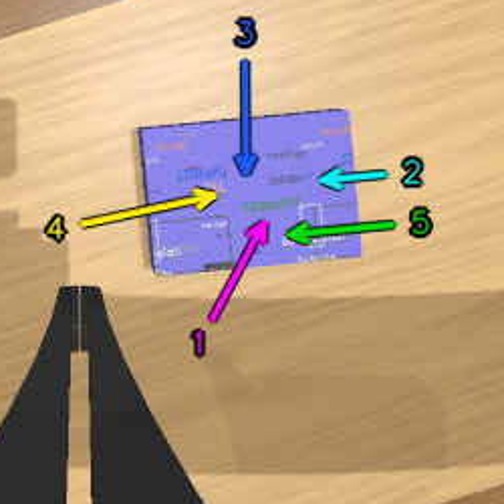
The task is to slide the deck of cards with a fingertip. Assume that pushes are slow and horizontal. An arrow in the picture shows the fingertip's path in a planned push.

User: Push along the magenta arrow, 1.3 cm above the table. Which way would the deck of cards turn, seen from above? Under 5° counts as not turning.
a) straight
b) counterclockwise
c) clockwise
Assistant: b
